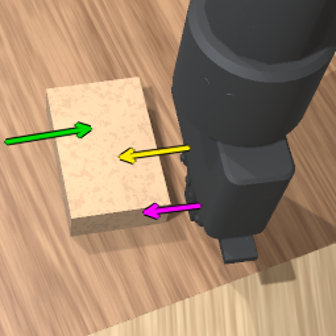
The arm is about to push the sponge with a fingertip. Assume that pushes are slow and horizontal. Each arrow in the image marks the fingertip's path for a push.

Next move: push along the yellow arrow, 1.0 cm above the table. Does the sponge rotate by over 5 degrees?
No.

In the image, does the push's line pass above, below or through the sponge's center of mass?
Through it

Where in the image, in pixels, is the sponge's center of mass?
(105, 155)

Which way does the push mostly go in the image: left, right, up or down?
left

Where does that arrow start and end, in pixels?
From (187, 147) to (121, 157)
